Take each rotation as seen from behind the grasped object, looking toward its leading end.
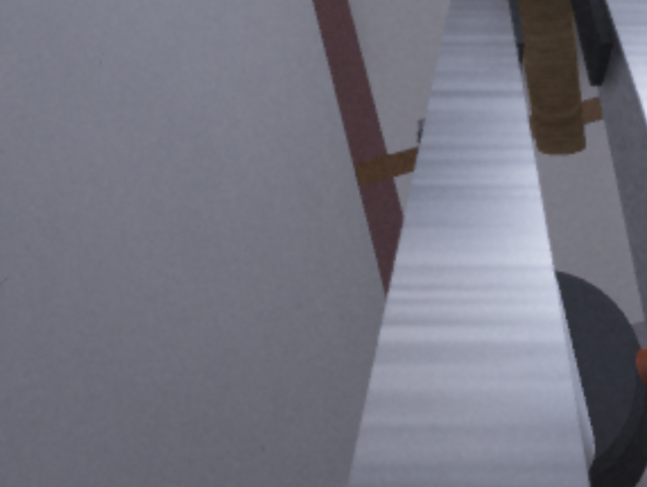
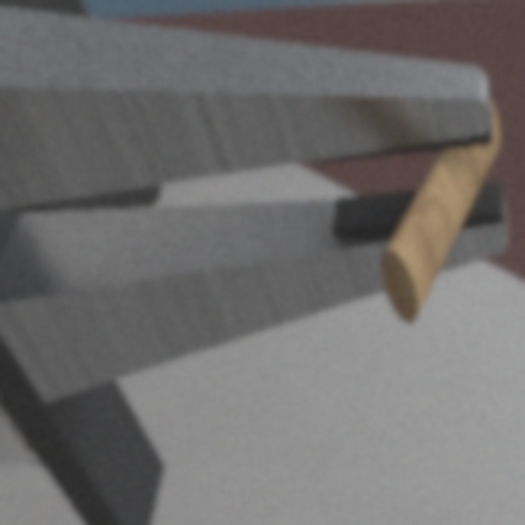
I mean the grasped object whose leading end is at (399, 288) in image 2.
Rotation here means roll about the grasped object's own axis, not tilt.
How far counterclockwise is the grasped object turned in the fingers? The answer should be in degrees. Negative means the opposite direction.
-6
